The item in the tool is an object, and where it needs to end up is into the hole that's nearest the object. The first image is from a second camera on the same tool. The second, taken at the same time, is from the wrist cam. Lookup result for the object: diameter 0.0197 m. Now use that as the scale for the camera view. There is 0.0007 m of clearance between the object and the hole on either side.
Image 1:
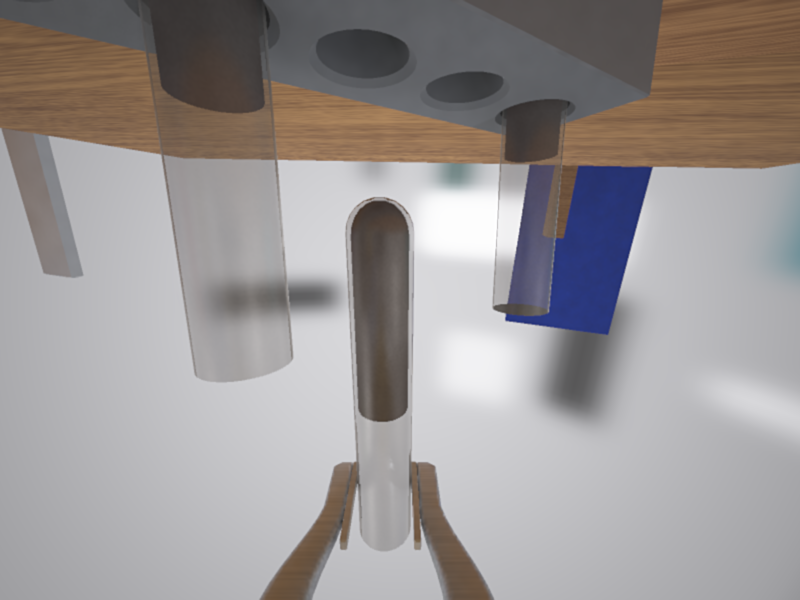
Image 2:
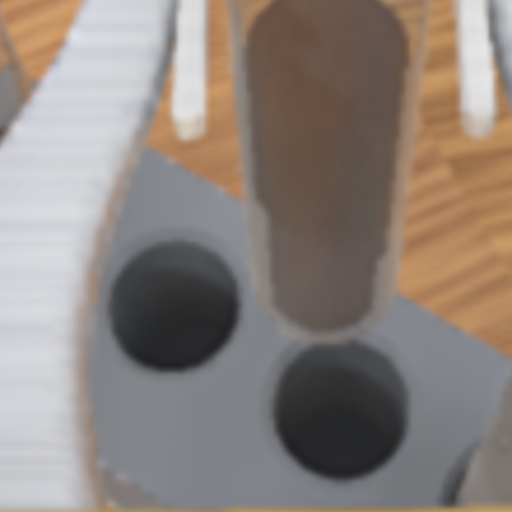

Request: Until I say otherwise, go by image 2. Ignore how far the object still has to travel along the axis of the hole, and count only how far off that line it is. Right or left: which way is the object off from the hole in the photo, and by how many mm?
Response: Left, 2.5 mm
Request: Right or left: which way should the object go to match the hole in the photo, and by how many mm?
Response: Right, 2.5 mm
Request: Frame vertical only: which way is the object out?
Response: Toward the top
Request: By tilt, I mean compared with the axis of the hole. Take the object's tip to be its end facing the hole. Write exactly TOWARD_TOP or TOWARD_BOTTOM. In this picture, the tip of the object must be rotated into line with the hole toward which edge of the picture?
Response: TOWARD_TOP
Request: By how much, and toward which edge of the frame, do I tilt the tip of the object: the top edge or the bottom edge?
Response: 5° toward the top edge
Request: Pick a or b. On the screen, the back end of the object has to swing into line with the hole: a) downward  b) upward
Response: a
